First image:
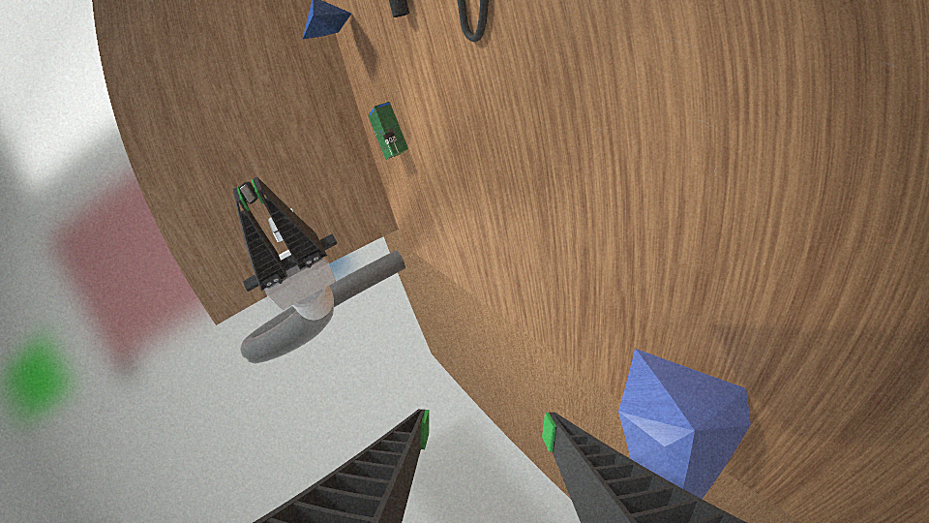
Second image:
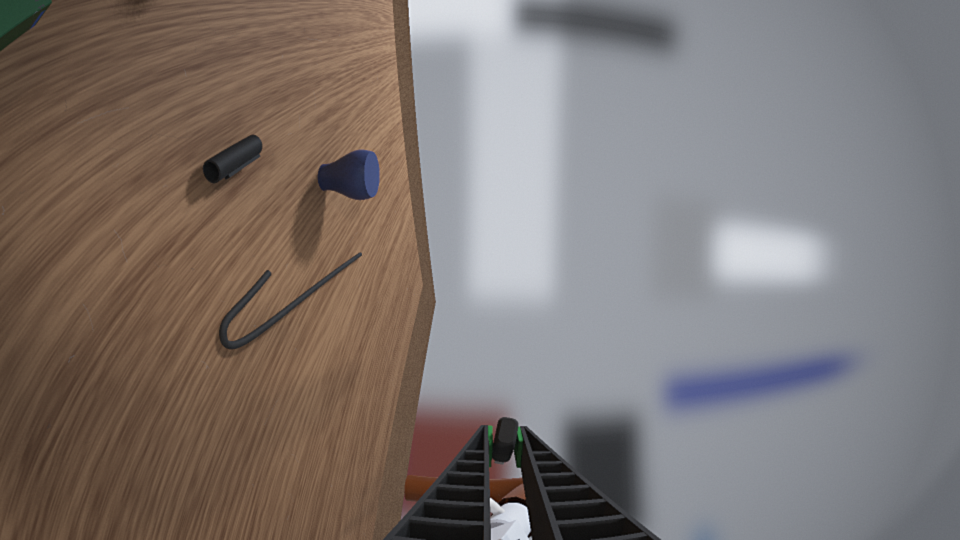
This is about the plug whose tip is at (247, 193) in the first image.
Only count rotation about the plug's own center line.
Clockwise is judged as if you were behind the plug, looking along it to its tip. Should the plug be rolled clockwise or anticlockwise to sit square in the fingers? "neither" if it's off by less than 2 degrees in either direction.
anticlockwise

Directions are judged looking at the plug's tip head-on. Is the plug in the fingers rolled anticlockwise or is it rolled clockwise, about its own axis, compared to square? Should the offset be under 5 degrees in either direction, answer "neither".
anticlockwise

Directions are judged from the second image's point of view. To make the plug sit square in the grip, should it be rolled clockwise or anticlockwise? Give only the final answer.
anticlockwise

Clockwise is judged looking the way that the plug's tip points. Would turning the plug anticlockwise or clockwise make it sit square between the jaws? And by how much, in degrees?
anticlockwise, 10.1 degrees
